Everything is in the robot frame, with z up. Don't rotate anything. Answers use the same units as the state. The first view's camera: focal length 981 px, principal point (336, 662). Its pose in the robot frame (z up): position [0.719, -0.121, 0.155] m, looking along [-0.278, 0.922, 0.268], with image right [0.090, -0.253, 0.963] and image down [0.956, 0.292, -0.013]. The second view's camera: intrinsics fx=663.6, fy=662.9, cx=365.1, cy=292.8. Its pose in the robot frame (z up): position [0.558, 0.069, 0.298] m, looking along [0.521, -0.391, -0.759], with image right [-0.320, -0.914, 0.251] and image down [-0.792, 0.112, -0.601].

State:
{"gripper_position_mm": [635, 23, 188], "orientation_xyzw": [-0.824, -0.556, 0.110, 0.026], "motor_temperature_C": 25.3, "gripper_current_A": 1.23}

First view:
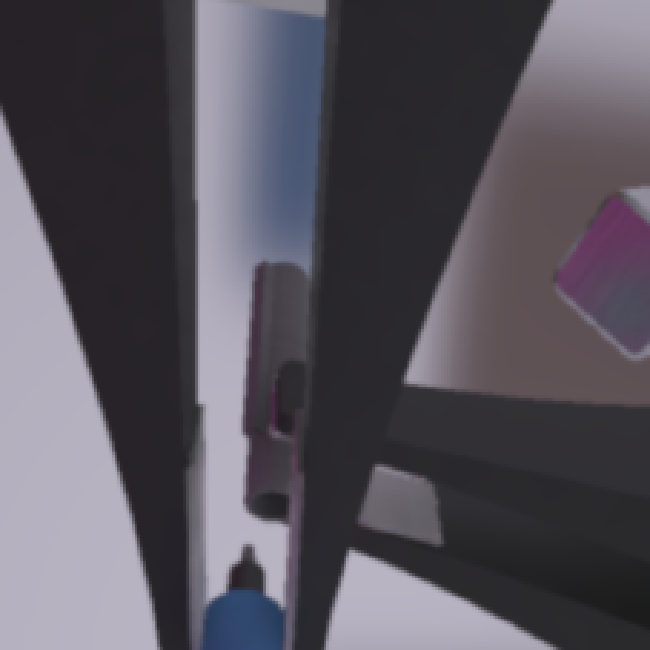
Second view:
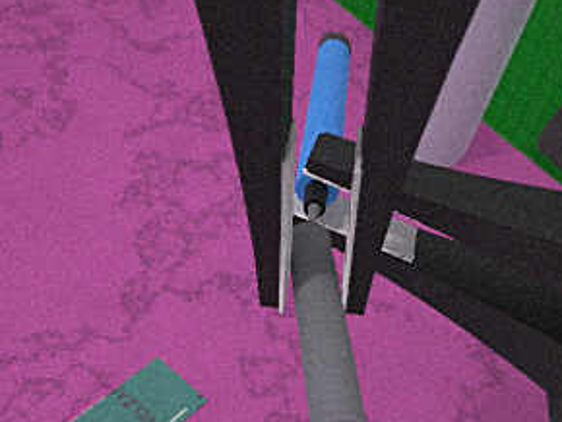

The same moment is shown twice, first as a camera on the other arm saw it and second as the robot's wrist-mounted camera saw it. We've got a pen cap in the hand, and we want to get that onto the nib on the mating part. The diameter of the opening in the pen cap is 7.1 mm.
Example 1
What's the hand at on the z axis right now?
188

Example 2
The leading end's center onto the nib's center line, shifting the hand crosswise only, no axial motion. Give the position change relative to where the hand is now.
[-1, -1, -4]
